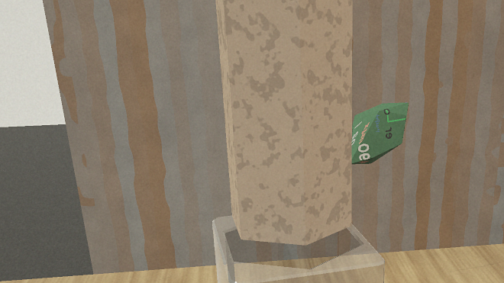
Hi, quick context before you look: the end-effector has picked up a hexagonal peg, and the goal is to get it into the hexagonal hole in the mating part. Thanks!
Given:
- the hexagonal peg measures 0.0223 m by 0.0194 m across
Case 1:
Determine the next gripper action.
It's lined up and straight, so slide it straight in.

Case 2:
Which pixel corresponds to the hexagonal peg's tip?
[290, 220]

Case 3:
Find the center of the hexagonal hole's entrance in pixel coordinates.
[290, 237]

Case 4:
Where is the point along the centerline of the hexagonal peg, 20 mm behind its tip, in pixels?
[286, 109]

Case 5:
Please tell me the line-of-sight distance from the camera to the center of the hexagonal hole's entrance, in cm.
10.2 cm

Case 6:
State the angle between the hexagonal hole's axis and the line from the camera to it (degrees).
67

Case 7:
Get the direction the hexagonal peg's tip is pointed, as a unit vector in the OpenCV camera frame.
[0.02, 0.94, 0.35]

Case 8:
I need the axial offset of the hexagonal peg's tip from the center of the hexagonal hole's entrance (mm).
3

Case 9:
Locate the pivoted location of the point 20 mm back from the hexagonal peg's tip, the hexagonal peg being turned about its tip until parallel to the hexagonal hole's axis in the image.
[286, 109]

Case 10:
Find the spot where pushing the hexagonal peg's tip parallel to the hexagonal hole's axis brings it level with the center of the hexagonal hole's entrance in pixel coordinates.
[290, 237]

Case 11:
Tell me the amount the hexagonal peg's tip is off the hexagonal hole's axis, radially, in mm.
0
